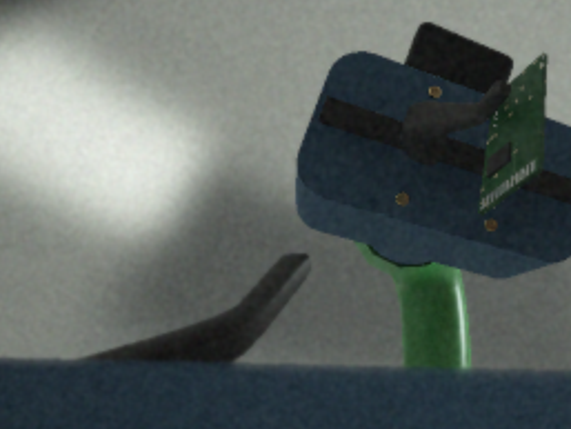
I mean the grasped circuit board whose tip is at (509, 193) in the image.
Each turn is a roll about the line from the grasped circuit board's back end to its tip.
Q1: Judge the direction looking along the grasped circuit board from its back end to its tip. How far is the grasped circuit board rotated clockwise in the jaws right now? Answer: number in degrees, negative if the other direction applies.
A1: -16
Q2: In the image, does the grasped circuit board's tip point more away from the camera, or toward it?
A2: toward
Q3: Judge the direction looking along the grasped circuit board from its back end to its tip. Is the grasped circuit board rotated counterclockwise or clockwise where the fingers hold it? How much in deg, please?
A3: counterclockwise, 16°
